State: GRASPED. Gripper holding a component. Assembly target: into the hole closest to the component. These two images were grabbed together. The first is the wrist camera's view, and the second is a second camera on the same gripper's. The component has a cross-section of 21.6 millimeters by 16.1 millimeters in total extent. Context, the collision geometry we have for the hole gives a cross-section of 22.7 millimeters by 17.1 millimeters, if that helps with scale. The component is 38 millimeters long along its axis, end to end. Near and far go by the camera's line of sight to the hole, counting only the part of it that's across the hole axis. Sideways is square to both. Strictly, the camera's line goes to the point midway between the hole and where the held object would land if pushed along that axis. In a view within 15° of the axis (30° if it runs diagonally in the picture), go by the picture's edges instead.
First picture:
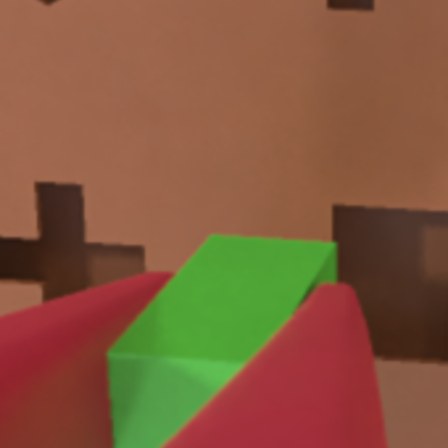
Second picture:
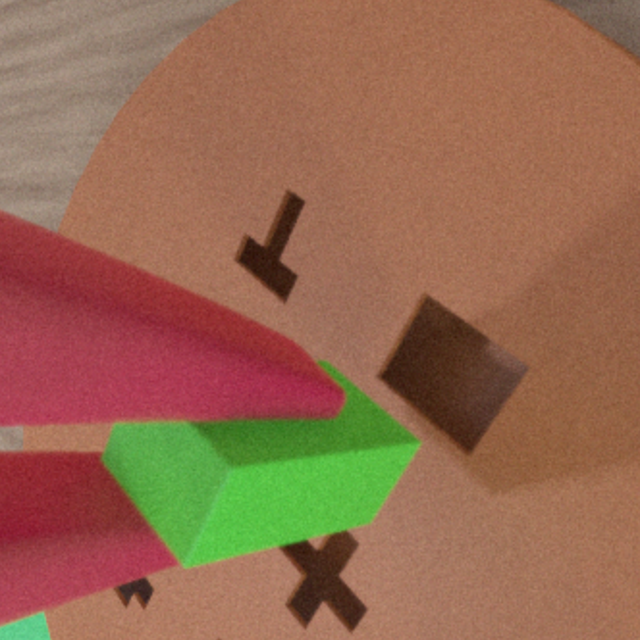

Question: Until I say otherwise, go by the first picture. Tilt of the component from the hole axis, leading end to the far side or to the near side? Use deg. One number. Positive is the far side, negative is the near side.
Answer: -1.9
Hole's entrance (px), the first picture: (392, 285)
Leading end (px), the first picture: (275, 316)
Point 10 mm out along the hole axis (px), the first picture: (380, 310)
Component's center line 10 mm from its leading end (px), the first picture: (255, 347)
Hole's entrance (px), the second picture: (445, 372)
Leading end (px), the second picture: (348, 440)
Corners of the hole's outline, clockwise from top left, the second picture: (423, 291), (530, 367), (468, 457), (375, 377)
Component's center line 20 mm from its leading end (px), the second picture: (259, 451)
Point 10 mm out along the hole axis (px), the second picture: (408, 372)
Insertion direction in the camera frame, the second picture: [0.77, -0.06, 0.64]
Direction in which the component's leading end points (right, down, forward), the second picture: [0.75, -0.08, 0.66]
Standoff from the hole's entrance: 15.1 mm
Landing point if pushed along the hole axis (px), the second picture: (406, 435)
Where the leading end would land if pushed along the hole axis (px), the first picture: (301, 279)
